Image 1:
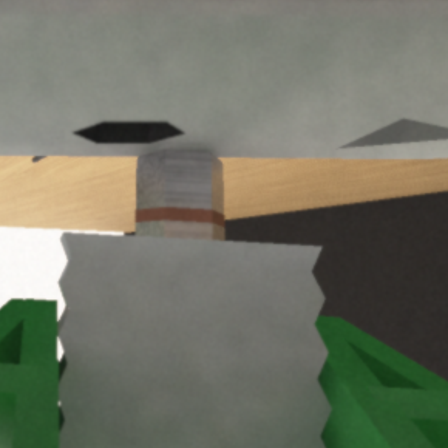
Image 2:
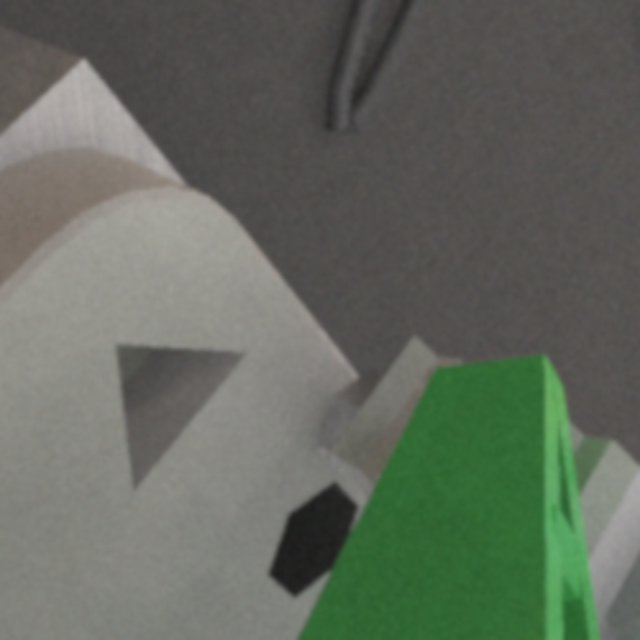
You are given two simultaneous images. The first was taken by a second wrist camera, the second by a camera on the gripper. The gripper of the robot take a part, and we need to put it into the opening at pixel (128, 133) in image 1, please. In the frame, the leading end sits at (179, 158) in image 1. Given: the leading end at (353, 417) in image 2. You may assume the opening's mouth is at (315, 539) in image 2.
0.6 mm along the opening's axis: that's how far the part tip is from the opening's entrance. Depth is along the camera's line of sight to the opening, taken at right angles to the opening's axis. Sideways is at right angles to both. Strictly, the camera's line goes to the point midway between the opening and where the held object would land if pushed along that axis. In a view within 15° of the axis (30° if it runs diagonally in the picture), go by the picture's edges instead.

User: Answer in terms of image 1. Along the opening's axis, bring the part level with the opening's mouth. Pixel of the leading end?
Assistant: (179, 153)
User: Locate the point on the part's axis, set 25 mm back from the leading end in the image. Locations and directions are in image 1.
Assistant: (180, 405)
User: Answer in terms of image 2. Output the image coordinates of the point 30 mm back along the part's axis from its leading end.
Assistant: (628, 588)
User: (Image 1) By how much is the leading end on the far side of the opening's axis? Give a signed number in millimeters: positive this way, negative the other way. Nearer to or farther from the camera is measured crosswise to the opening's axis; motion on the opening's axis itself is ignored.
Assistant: 10.7
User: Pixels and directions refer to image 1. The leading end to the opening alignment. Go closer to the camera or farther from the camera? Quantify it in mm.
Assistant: Closer, 10.7 mm
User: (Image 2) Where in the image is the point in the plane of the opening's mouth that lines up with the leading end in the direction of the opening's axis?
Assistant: (349, 414)
